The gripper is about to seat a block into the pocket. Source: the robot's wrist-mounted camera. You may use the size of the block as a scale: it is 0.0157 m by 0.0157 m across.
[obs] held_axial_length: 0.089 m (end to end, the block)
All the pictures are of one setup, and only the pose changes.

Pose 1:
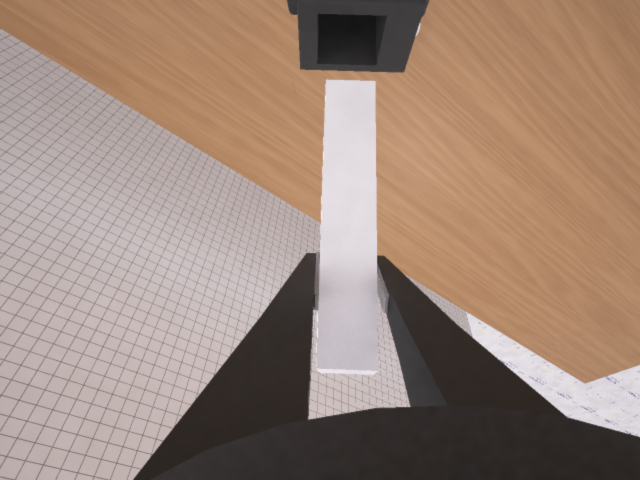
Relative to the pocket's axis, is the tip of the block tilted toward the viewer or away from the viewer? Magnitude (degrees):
0 degrees
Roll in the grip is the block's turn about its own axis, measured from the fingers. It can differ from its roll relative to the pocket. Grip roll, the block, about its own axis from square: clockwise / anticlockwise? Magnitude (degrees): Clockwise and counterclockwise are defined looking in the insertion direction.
0 degrees
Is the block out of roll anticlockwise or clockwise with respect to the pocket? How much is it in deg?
0 degrees
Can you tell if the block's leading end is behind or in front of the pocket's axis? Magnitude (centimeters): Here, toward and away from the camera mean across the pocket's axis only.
0.0 cm
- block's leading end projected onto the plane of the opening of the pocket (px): (349, 41)

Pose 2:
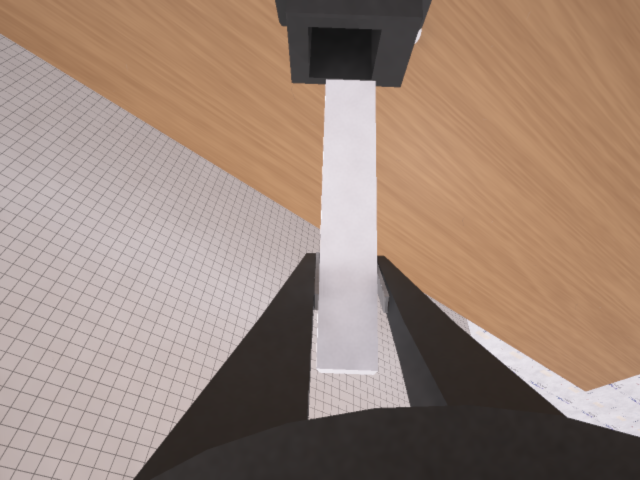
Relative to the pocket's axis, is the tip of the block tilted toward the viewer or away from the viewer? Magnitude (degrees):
0 degrees
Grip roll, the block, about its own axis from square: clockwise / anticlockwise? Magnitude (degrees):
0 degrees
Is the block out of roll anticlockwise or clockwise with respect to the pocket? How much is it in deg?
0 degrees
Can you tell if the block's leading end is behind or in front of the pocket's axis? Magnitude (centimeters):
behind, 0.5 cm
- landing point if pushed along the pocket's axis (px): (349, 66)

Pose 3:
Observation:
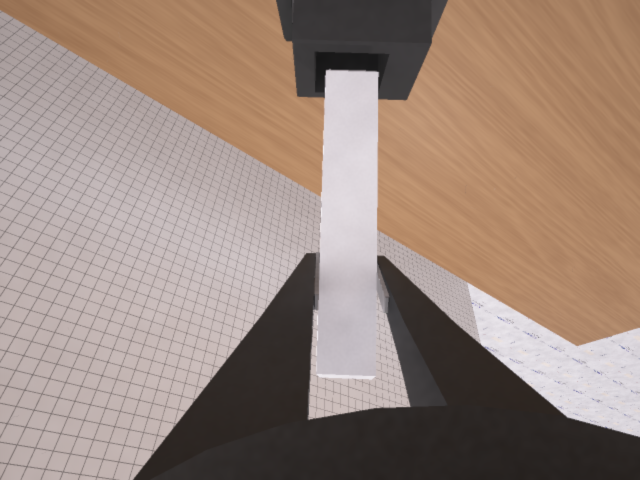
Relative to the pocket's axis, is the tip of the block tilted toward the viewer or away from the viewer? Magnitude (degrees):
0 degrees
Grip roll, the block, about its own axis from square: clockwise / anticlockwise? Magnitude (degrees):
0 degrees
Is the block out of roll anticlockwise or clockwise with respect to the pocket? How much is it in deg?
0 degrees
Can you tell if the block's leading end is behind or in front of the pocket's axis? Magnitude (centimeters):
in front, 0.3 cm
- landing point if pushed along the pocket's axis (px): (350, 69)
